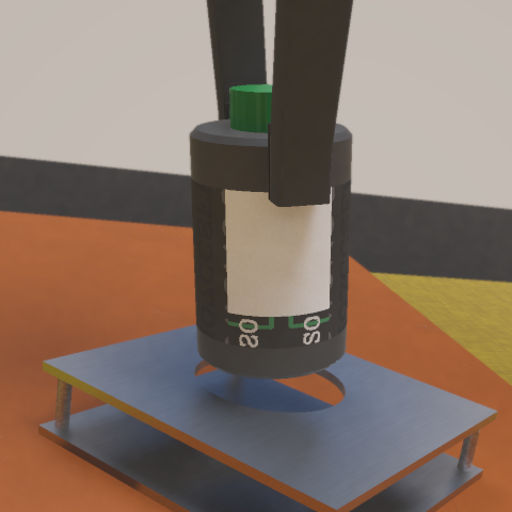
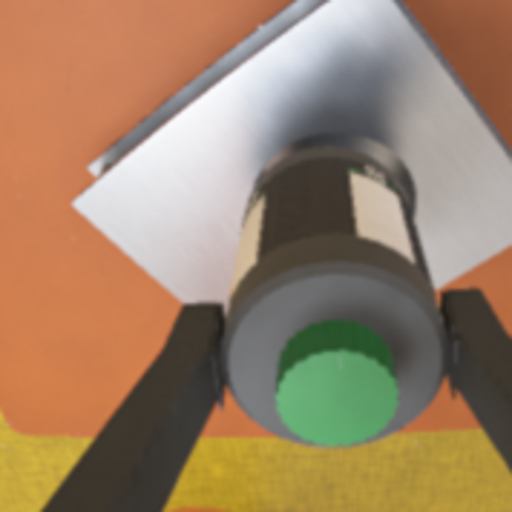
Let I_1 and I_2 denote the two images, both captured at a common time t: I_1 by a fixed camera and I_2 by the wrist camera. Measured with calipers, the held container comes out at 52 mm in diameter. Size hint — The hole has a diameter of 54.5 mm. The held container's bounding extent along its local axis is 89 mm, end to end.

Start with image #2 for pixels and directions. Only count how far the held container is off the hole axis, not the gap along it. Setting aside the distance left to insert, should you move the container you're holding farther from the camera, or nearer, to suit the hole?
Farther
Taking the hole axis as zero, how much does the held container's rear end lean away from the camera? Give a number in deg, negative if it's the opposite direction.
-9
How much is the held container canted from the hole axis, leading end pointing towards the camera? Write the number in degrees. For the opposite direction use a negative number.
-9
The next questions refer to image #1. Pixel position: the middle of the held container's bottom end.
(271, 350)
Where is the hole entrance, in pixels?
(270, 379)
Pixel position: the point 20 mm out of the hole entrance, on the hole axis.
(278, 327)
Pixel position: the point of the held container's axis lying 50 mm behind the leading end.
(271, 210)
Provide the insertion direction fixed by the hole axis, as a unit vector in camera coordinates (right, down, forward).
[-0.15, 0.94, 0.30]
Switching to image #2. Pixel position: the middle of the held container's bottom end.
(327, 222)
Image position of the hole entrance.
(334, 206)
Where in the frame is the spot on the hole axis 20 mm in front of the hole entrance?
(336, 242)
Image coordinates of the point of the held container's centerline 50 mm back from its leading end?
(332, 305)
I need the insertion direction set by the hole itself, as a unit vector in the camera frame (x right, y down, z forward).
[-0.06, -0.60, 0.80]
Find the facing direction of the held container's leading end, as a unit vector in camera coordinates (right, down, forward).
[-0.05, -0.47, 0.88]
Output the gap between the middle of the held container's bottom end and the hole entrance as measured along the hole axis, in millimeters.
12.1 mm
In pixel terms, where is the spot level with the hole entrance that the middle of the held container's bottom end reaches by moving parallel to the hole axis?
(326, 202)
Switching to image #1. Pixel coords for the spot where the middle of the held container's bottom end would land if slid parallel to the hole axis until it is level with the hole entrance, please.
(267, 382)
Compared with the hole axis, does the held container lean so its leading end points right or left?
Right
